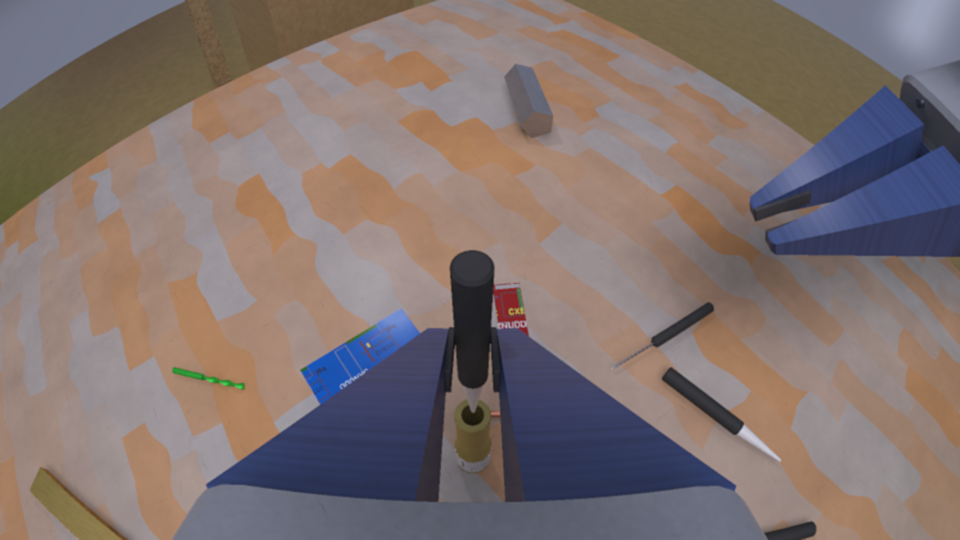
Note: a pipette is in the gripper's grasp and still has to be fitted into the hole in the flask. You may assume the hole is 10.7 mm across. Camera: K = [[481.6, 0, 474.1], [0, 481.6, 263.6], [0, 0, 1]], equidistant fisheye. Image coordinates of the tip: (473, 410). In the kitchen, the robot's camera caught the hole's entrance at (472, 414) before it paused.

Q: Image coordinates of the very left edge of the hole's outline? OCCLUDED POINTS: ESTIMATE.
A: (461, 415)

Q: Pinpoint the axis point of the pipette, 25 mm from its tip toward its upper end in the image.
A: (473, 390)

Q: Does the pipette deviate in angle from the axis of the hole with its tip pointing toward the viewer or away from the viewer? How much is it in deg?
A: 0.0°

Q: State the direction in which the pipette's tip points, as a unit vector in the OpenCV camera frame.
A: [0.00, 0.60, 0.80]

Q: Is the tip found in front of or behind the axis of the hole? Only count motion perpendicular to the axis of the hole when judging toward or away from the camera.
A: In front

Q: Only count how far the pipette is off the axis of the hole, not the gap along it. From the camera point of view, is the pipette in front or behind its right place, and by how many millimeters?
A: In front, 2 mm

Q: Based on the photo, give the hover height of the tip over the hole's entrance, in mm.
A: 10

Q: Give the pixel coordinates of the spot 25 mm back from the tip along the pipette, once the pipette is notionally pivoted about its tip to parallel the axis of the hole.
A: (473, 390)

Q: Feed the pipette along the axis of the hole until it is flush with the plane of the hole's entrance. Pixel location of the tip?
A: (473, 418)

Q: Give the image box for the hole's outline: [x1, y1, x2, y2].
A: [461, 404, 484, 425]
